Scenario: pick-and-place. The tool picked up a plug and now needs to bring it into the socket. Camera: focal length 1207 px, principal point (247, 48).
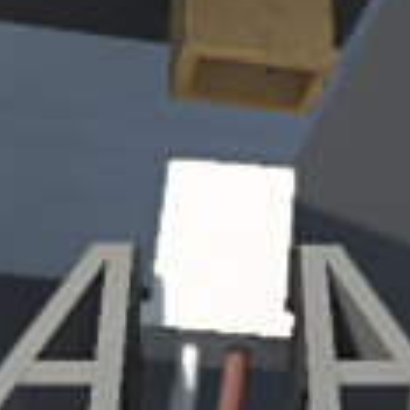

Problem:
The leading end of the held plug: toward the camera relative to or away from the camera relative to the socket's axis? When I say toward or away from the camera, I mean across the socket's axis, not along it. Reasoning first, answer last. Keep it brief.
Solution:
Leading end at (231, 182), socket at (249, 83)
Gap along the axis ≈ 9.3 mm
Pushed straight in, it lands at (232, 99)
Its miss has a component of 15.8 px away from the camera
Scale that way ≈ 5.49 px/mm
Offset = 15.8 / 5.49 = 2.9 mm
Final answer: away
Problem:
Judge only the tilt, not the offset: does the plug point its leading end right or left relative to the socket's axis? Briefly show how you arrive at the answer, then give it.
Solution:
Leading end at (231, 182)
10 mm back along its center line: (221, 277)
If it were straight, that would be at (231, 280)
The difference has a component of 9.4 px left
At about 11.07 px/mm, that's 9.4 / 11.07 = 0.8 mm
Its tail end leans asin(0.8 / 10) = 5° that way, so its leading end points right
Final answer: right
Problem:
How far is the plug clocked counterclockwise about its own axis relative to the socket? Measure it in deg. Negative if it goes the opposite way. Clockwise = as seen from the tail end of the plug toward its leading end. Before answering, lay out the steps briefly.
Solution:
Across its leading end, its midline runs from (172, 177) to (291, 187)
Matched to the socket, that would run from (173, 170) to (289, 193)
So it's rolled about 12° counterclockwise
Final answer: 12
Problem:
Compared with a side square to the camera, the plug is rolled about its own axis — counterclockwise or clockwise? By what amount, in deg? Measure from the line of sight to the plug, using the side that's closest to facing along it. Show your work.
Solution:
Across its leading end, its midline runs from (172, 177) to (291, 187)
Square to the camera, that would run from (172, 176) to (291, 188)
So it's rolled about 2° counterclockwise
Final answer: counterclockwise, 2°
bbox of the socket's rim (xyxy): [183, 55, 317, 109]
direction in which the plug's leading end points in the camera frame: [0.08, -0.79, 0.61]
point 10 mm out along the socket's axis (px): (250, 173)
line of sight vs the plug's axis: 59°
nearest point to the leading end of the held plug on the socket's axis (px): (250, 167)
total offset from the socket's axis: 3.4 mm
